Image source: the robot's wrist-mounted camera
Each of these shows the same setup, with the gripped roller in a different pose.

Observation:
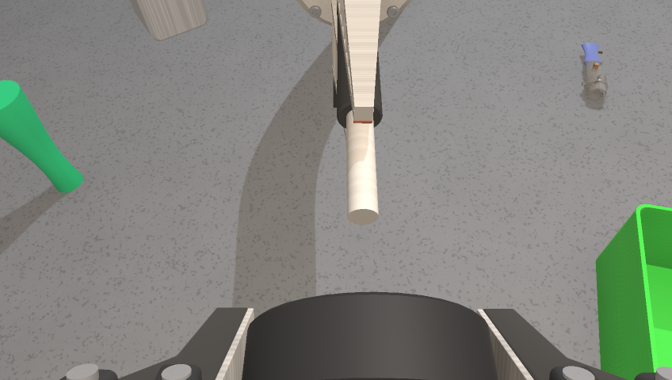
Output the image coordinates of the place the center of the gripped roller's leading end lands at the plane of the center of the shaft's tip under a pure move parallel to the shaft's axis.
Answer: [362, 226]

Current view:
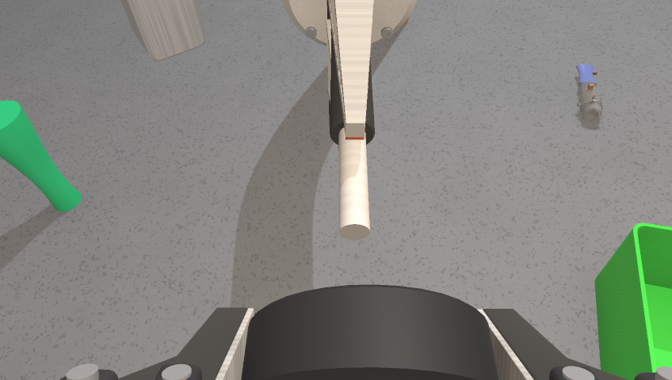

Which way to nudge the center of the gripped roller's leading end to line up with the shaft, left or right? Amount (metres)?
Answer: 0.002 m left

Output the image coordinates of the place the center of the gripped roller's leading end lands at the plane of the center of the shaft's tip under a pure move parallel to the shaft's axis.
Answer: [363, 239]

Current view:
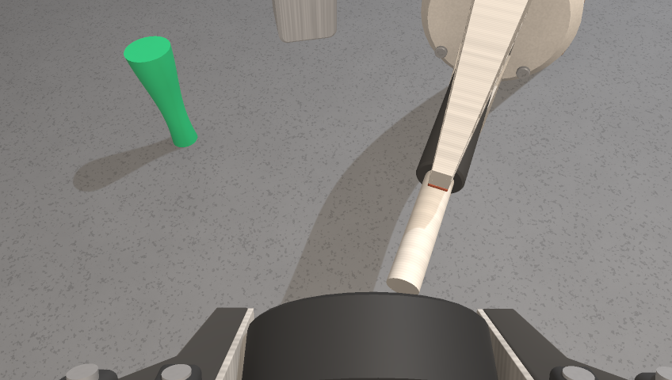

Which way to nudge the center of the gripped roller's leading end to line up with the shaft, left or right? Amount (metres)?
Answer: 0.004 m right

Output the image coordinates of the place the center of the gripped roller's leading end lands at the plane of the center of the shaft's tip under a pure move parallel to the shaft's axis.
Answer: [383, 286]

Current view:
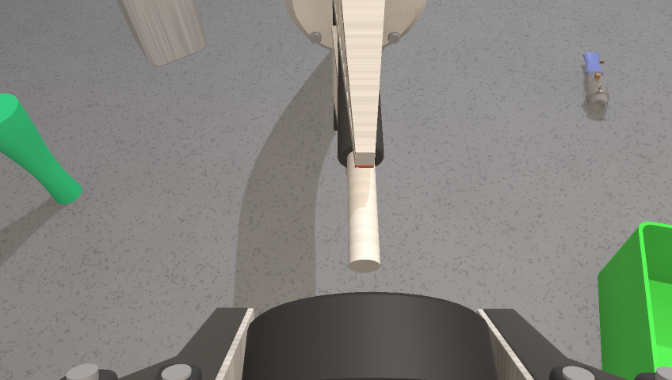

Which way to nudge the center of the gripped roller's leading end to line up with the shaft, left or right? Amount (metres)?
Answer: 0.000 m

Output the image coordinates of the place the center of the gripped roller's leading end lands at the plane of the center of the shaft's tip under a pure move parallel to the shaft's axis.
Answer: [364, 266]

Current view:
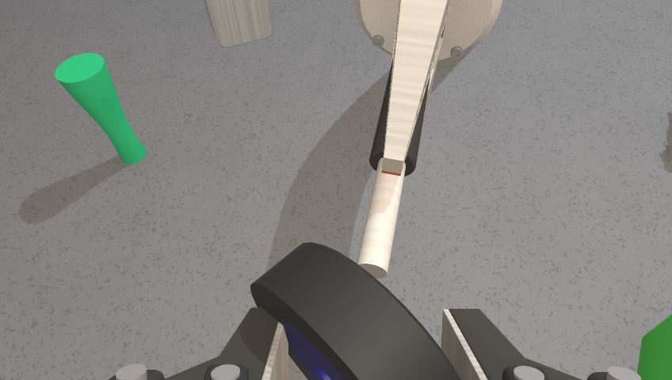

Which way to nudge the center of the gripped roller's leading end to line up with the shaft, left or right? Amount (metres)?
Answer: 0.004 m left

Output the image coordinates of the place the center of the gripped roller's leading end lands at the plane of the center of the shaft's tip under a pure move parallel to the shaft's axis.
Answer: [386, 274]

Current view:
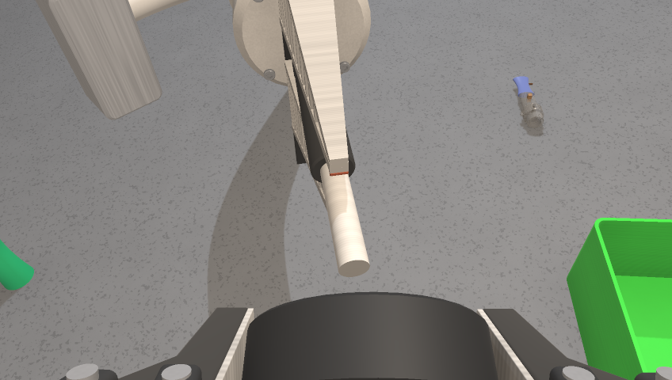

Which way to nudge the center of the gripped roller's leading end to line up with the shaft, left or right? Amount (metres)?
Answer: 0.000 m

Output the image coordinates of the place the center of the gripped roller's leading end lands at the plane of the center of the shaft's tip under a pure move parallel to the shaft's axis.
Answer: [353, 271]

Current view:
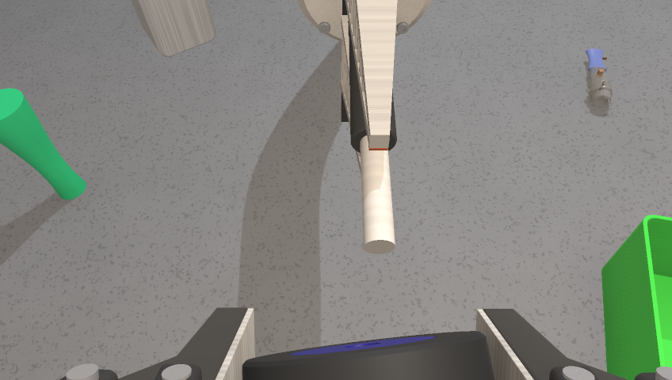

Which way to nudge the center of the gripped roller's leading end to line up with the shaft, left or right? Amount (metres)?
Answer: 0.005 m right

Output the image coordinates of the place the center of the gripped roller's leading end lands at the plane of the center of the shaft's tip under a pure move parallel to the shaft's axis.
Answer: [360, 250]

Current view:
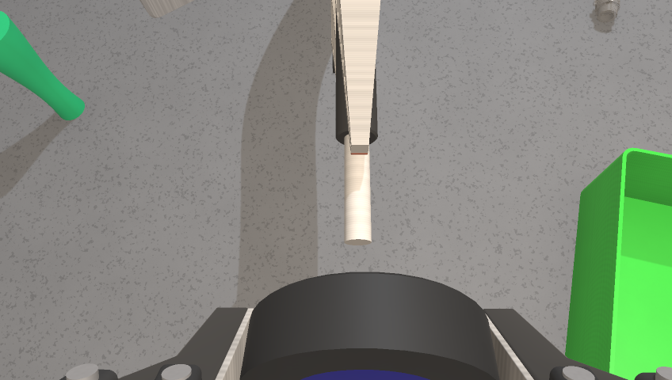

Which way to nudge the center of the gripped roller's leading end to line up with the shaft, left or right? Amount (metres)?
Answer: 0.002 m left

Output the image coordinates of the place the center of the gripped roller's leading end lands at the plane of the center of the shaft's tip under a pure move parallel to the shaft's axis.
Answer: [365, 222]
